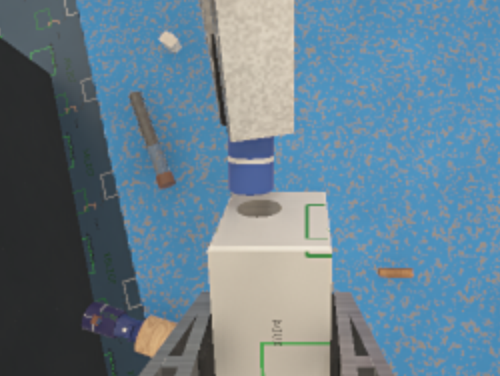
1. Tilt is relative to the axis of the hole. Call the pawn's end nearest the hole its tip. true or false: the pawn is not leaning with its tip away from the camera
true

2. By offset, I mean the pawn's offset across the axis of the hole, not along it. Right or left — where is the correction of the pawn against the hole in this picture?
Right

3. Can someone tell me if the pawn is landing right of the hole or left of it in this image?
It's landing left of it.

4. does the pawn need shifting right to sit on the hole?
yes
